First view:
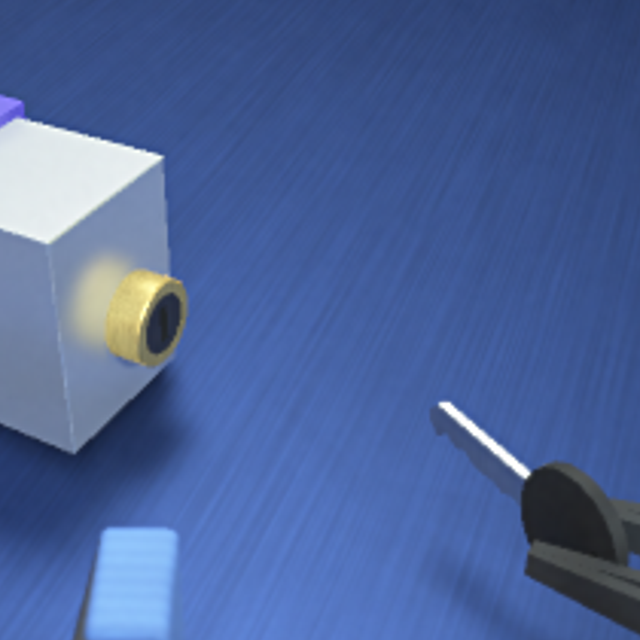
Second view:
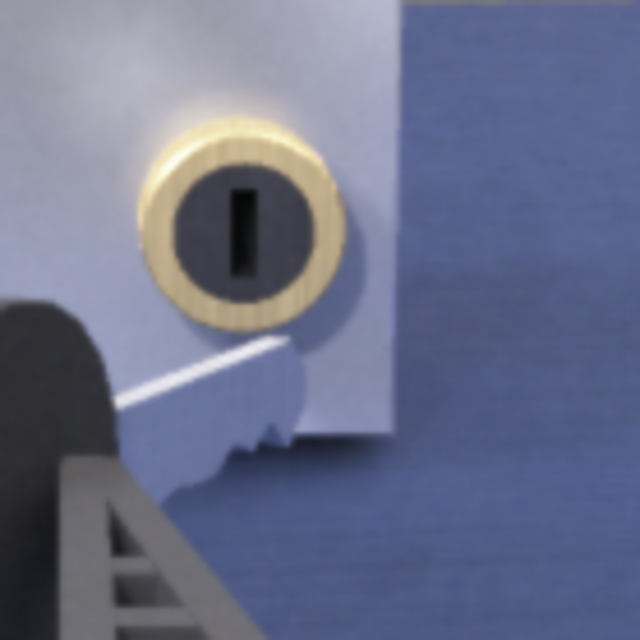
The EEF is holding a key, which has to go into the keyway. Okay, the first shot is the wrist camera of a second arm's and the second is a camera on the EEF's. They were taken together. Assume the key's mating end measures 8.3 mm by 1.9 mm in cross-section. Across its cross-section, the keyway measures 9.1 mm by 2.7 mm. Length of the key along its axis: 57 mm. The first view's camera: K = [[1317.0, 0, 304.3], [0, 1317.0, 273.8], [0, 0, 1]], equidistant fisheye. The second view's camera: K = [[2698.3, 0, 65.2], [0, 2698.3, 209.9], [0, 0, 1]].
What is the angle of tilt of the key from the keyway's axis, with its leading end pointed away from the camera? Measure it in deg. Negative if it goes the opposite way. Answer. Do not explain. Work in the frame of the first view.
24
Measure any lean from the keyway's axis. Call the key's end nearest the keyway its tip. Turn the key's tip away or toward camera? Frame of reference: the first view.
toward
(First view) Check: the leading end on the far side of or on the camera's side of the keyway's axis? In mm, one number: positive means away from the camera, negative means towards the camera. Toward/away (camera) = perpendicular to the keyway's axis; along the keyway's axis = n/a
-0.9
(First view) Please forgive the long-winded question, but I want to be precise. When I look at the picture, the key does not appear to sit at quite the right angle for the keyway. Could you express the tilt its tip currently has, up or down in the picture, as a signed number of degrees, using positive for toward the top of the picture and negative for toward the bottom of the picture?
+18°
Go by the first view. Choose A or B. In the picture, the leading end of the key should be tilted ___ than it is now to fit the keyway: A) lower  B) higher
A
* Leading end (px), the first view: (433, 411)
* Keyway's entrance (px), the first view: (163, 323)
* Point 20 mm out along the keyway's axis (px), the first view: (241, 349)
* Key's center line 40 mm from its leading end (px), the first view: (560, 522)
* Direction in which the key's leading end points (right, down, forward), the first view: [-0.52, -0.45, 0.73]
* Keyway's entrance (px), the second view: (243, 233)
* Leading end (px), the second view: (295, 385)
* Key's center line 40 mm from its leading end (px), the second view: (22, 504)
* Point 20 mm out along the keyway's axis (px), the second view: (257, 274)
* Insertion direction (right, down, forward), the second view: [0.00, -0.18, 0.98]
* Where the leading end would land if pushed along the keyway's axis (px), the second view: (239, 224)
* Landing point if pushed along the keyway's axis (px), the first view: (162, 321)
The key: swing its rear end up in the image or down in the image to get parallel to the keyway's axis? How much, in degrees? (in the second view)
Down, 1°
